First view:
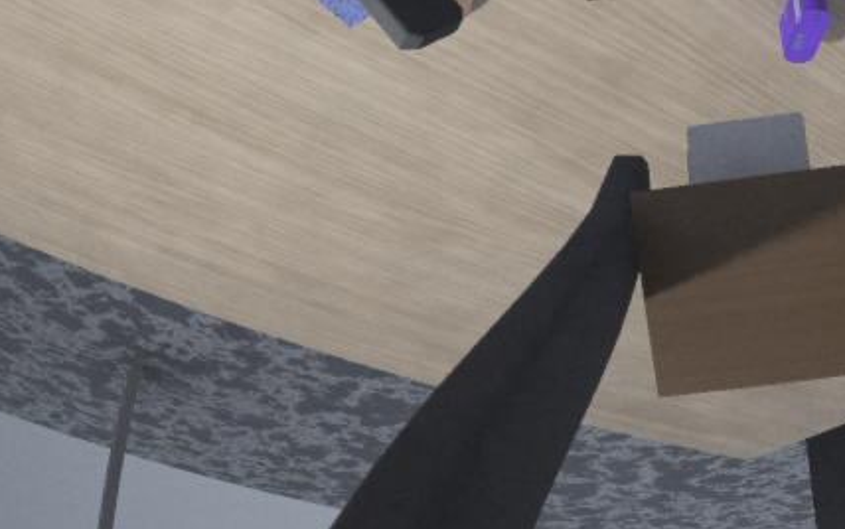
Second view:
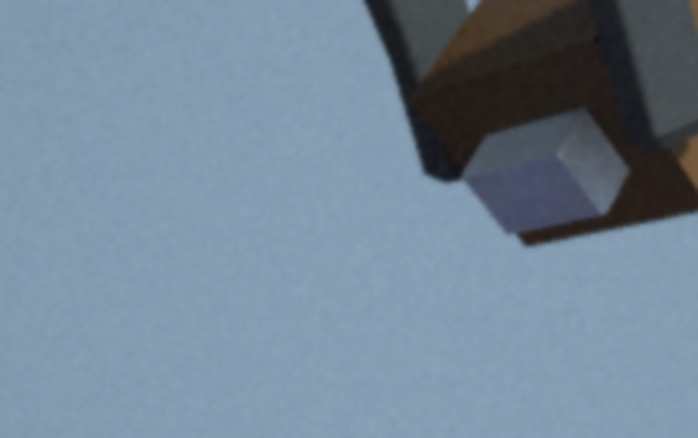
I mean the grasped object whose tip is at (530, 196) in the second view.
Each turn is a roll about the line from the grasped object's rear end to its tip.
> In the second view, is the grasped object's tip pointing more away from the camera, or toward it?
toward
